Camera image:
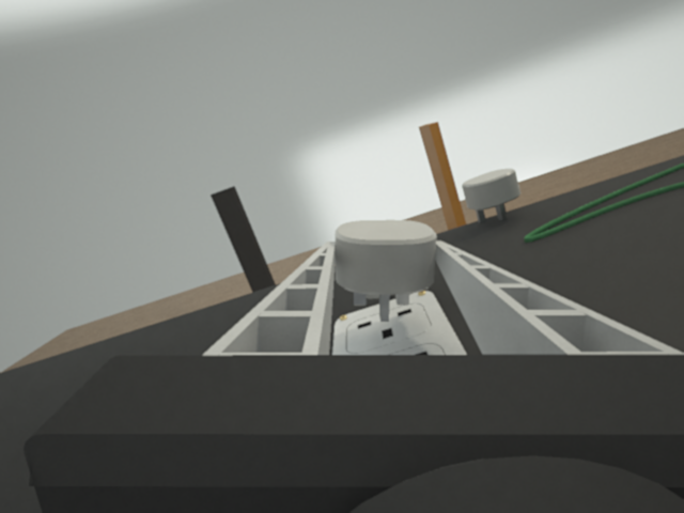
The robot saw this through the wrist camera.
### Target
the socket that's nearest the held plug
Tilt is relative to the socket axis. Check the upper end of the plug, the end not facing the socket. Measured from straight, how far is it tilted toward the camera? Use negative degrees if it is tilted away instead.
3°

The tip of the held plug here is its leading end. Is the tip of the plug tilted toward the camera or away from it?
away

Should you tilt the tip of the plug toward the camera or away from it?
toward

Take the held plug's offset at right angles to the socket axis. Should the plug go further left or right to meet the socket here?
left

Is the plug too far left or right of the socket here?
right

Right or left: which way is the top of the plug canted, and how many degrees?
Right, 19 degrees

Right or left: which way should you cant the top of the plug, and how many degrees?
Left, 19 degrees

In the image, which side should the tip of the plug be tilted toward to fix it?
Right
